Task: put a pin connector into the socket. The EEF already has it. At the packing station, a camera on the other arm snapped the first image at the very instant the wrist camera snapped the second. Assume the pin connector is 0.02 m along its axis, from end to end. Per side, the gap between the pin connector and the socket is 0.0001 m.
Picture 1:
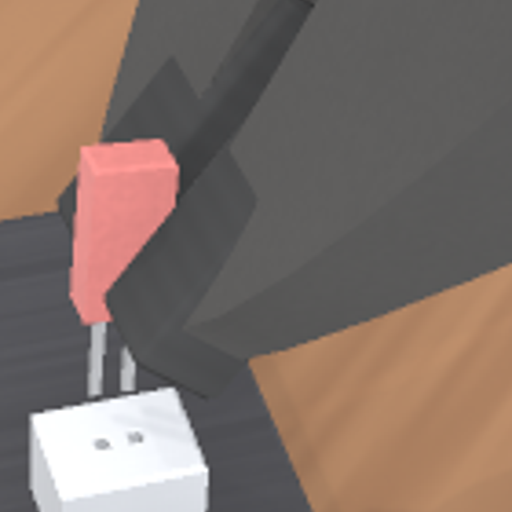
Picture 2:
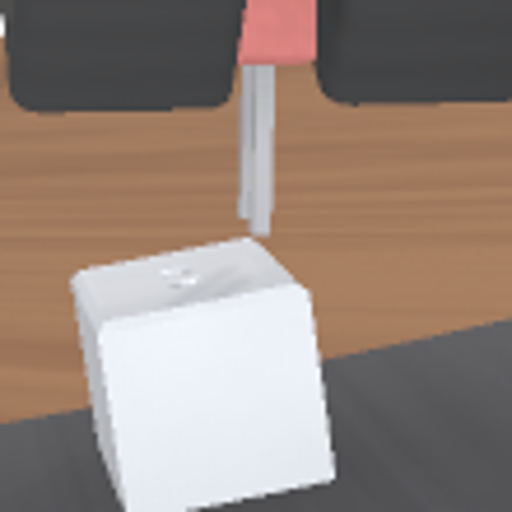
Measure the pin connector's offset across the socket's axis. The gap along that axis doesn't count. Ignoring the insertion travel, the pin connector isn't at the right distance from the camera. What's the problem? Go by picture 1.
It's too far from the camera.
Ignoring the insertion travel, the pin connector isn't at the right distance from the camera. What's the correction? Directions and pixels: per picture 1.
Bring it closer to the camera.
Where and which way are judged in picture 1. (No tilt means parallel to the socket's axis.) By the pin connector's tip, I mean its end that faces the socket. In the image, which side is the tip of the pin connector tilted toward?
Left
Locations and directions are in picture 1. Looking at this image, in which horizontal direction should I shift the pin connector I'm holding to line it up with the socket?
To the right.
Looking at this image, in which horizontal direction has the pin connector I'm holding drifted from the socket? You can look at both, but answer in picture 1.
To the left.
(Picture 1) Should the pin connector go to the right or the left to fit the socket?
It should go to the right.
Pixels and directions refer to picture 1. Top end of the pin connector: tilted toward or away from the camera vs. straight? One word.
away
